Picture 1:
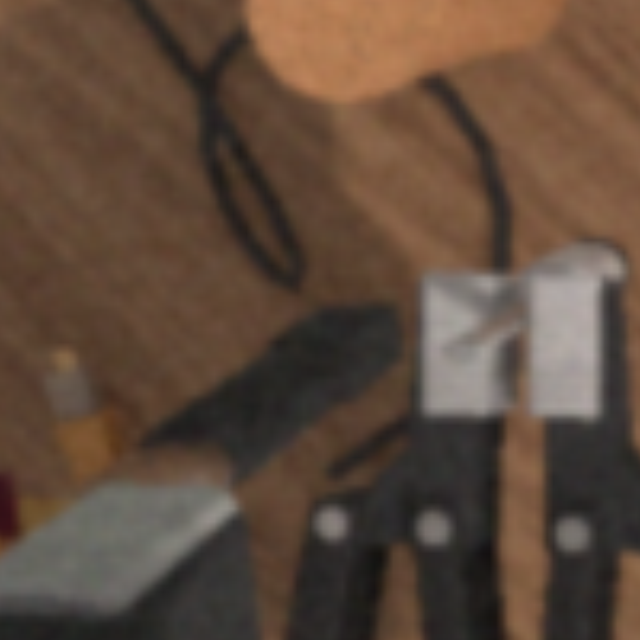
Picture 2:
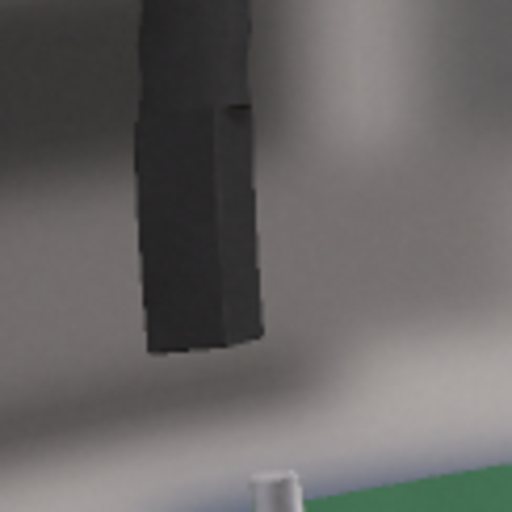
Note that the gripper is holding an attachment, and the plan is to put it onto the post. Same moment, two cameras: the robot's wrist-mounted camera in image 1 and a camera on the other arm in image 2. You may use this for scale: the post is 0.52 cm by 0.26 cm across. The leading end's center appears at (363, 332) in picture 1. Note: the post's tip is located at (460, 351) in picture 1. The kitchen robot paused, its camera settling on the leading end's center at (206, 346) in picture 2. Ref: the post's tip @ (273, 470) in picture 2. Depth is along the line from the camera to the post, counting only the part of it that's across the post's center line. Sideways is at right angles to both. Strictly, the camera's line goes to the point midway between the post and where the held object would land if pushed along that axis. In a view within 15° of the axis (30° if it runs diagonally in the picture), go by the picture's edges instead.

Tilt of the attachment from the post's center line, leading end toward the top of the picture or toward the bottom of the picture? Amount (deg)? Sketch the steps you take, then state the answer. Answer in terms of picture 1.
Leading end at (363, 332)
50 mm back along its center line: (213, 443)
If it were straight, that would be at (200, 410)
The difference has a component of 35.2 px toward the bottom of the picture
At about 11.29 px/mm, that's 35.2 / 11.29 = 3.1 mm
Its rear end leans asin(3.1 / 50) = 4° that way, so its leading end points toward the top of the picture
=> Up, 4°
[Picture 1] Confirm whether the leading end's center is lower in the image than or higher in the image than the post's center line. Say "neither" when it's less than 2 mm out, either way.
Higher
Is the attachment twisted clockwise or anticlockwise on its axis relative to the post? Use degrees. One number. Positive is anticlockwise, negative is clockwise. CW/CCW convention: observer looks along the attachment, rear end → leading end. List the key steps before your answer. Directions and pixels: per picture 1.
Across its leading end, its midline runs from (361, 303) to (365, 360)
Matched to the post, that would run from (362, 303) to (364, 360)
So it's rolled about 2° anticlockwise
=> 2
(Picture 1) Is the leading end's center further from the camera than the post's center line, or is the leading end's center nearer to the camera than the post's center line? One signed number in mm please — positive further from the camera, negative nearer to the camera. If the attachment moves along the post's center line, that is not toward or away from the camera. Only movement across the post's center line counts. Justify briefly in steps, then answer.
Picture 1: leading end at (363, 332), post at (460, 351)
Picture 2: leading end at (206, 346), post at (273, 470)
Let g be the gap along the axis, d the offset away from picture 1's camera, and s the offset downward in picture 1
s ≈ -7.6 mm
In picture 1 it looks 8.4 mm out along the axis: 0.28 g + 0.96 d + 0.06 s = 8.4
In picture 2 it looks 12.2 mm out along the axis: 0.99 g + 0.01 d - 0.12 s = 12.2
Solving: g = 11.3 mm, d = 5.9 mm
=> 5.9
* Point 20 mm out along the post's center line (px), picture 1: (417, 379)
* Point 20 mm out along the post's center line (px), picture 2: (255, 239)
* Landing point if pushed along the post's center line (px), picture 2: (218, 467)
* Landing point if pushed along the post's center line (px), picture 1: (390, 319)
